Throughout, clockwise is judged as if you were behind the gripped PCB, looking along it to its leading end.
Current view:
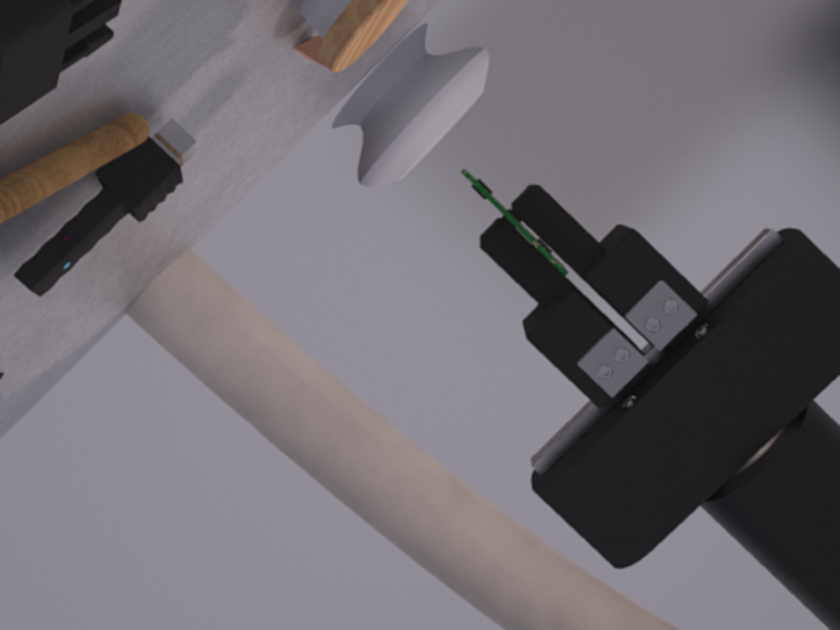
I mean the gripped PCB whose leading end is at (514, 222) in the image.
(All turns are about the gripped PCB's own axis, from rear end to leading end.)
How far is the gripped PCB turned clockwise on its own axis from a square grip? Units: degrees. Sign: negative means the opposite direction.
-1
